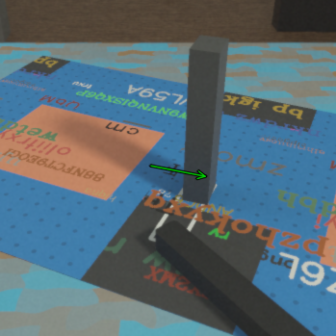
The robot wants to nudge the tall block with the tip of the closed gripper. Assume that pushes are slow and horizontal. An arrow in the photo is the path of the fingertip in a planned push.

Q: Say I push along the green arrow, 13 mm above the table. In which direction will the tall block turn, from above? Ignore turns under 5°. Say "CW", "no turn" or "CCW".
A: CW
